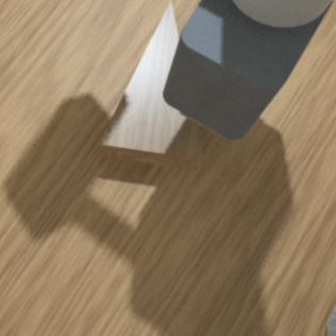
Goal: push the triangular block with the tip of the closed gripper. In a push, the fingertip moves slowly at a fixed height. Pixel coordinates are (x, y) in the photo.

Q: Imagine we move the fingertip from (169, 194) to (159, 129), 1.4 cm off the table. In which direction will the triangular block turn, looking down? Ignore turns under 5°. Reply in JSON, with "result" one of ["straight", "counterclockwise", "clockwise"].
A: {"result": "straight"}
